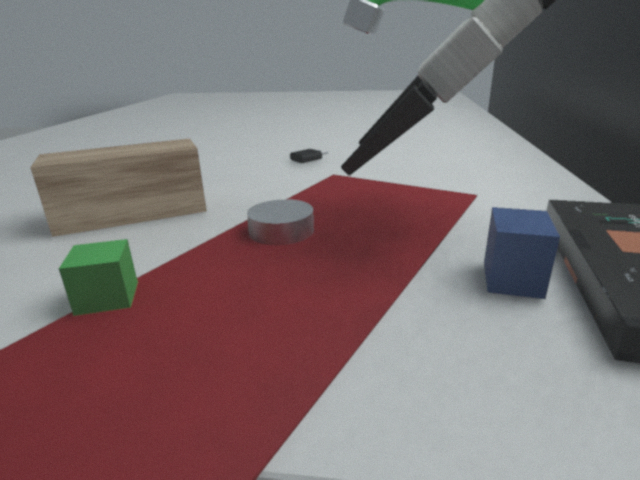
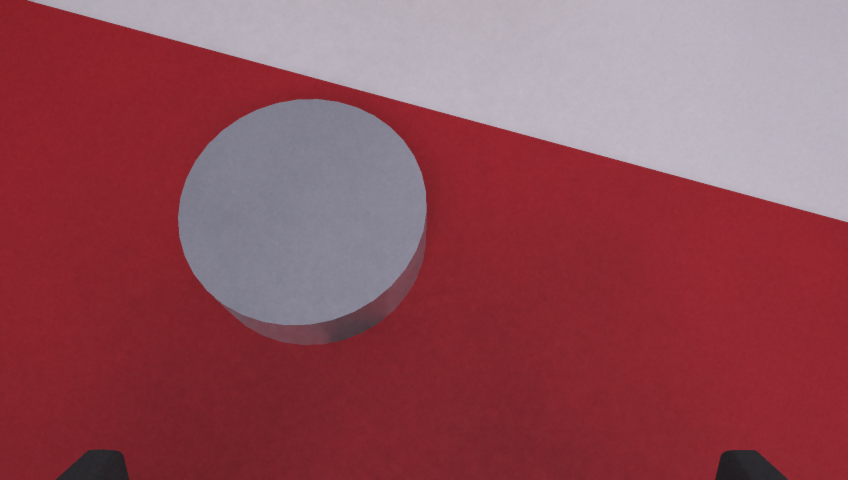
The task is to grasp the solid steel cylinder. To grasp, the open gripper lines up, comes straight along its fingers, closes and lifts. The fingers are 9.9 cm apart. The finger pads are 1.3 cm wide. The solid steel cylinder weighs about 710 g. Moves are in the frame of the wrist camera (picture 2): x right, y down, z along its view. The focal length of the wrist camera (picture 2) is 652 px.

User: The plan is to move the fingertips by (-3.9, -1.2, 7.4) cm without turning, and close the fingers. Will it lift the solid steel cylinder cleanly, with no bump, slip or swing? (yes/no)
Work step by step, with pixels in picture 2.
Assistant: Open fingertips: (108, 337) and (459, 337)
Their height above the table: 0.9 cm
Way in: clear.
The fingers overlap it by 0.6 cm from their tips.
They only catch its edge, so the first finger pushes it aside.
Answer: no
